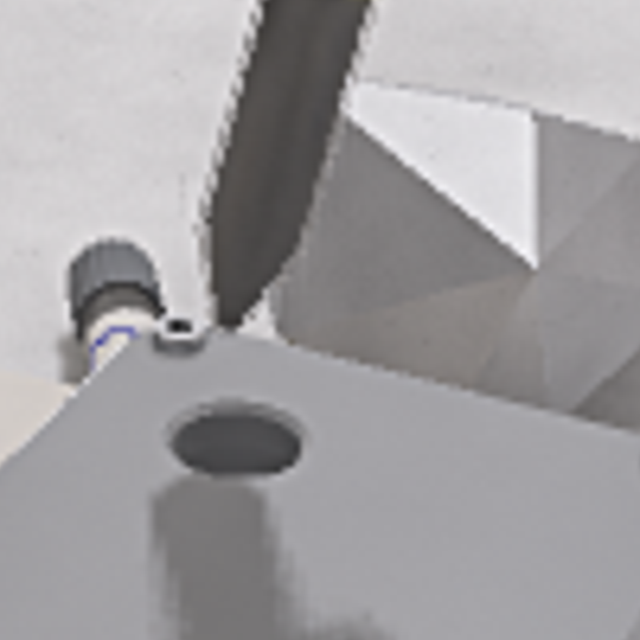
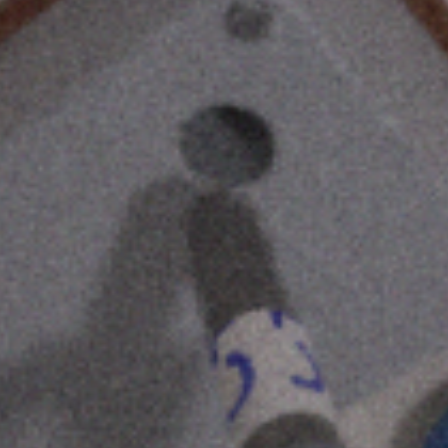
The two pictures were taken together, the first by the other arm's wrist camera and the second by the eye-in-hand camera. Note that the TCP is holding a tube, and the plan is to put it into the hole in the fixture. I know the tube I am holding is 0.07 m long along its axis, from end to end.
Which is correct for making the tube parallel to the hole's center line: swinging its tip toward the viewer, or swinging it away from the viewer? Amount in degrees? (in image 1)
Away, 7°

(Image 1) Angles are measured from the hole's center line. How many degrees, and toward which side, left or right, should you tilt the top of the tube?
12 degrees, left

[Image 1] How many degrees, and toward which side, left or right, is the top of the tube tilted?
12 degrees, right
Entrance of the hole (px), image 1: (236, 438)
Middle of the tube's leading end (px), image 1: (224, 331)
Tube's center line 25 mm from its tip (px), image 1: (295, 77)
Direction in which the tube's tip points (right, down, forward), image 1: [-0.22, 0.83, 0.51]
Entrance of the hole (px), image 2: (226, 150)
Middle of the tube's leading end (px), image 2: (208, 188)
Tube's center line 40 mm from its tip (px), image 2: (268, 381)
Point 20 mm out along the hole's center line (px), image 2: (214, 231)
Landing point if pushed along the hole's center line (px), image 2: (215, 144)
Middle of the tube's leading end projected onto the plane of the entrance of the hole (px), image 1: (219, 437)

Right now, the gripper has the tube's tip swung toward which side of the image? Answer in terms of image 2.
Left
